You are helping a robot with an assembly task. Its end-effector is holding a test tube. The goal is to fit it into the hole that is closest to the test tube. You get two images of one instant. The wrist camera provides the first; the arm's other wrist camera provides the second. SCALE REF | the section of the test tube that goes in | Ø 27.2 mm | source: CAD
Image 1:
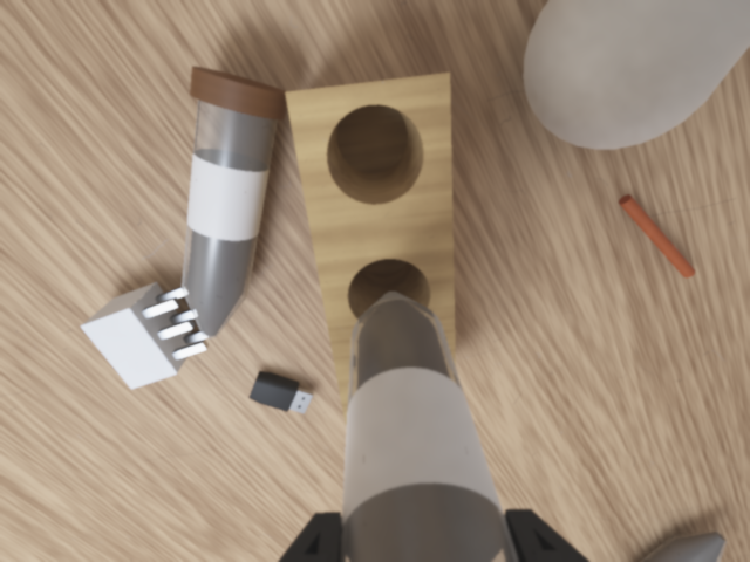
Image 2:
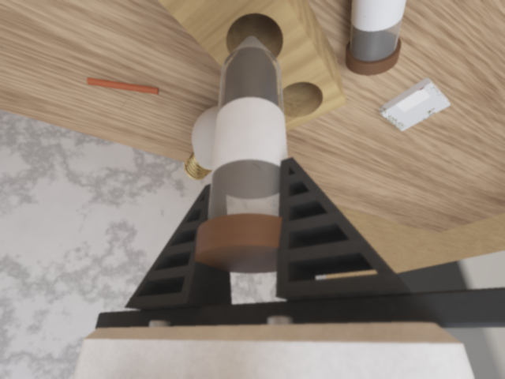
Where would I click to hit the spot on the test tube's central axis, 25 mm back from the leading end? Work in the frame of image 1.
[397, 341]
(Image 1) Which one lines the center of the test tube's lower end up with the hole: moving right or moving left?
left
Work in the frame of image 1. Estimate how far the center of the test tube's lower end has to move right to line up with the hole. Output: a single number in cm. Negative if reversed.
-0.10
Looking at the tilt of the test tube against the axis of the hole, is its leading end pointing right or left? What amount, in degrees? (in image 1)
0°
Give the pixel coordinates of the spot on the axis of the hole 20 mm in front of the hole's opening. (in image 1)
[392, 328]
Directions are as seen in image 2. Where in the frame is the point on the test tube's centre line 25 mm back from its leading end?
[251, 75]
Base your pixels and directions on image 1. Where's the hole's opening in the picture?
[389, 296]
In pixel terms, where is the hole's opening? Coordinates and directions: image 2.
[254, 43]
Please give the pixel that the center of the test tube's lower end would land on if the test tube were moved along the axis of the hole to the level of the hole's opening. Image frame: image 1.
[392, 299]
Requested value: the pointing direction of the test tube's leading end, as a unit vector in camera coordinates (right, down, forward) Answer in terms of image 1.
[-0.01, -0.43, 0.90]
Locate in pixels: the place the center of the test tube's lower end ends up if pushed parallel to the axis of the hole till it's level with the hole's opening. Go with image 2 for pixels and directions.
[251, 42]
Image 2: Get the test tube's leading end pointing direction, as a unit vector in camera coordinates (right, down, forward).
[0.01, -0.87, 0.50]
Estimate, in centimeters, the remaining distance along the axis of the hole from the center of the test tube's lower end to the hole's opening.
0.01 cm
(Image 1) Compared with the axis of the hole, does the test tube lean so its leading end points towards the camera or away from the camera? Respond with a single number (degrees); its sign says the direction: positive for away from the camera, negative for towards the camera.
0
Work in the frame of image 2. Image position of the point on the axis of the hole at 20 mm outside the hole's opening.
[254, 69]
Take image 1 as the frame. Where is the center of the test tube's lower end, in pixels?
[392, 299]
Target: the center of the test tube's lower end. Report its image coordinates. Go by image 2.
[251, 42]
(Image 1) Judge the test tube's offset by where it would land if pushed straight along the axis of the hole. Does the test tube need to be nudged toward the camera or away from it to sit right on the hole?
Toward it
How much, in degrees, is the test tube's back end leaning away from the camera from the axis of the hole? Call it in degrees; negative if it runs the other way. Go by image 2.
0
